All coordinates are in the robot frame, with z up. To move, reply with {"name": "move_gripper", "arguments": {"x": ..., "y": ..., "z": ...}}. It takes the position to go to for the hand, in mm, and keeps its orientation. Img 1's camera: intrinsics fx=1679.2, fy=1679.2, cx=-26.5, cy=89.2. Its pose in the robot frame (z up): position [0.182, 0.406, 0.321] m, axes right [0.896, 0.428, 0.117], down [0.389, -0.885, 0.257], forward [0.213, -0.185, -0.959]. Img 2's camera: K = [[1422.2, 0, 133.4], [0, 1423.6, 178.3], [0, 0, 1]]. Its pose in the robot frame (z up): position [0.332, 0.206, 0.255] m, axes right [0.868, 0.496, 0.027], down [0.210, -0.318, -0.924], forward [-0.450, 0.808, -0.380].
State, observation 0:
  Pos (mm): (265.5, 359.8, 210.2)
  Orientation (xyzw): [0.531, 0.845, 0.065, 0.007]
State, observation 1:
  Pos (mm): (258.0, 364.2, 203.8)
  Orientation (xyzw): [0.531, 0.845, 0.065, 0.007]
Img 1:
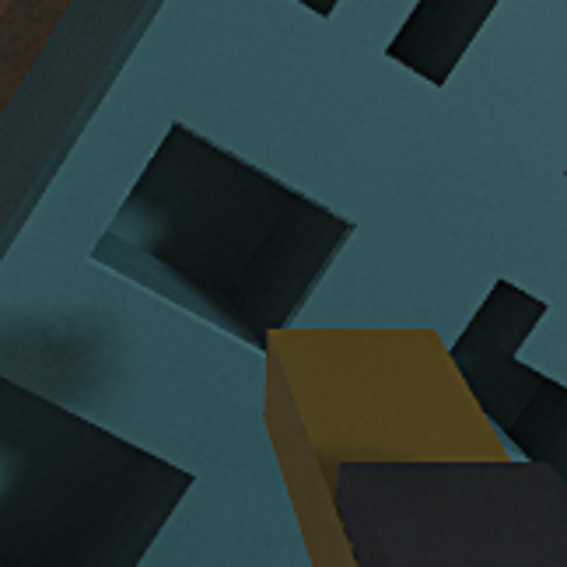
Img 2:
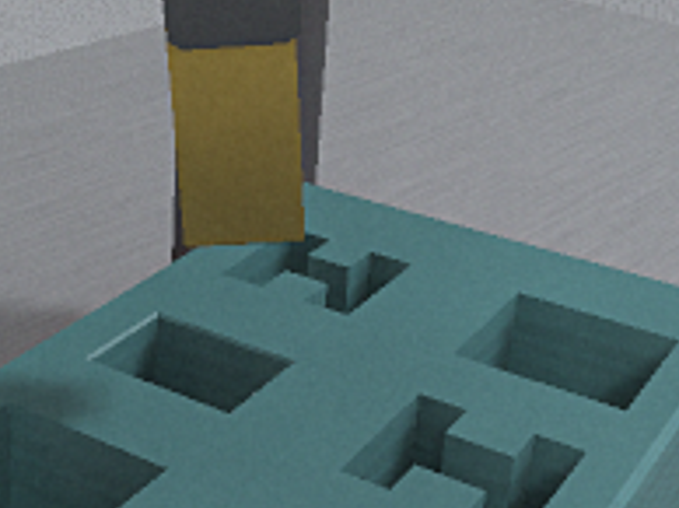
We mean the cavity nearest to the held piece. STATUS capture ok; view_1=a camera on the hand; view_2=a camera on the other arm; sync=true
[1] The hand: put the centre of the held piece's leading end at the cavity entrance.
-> {"name": "move_gripper", "arguments": {"x": 249.9, "y": 365.9, "z": 180.4}}
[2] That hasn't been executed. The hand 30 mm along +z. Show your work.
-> Now at (258.0, 364.2, 203.8)
Move by (0.0, 0.0, 30.0)
x: 258.0 + 0.0 = 258.0
y: 364.2 + 0.0 = 364.2
z: 203.8 + 30.0 = 233.8
=> {"name": "move_gripper", "arguments": {"x": 258.0, "y": 364.2, "z": 233.8}}
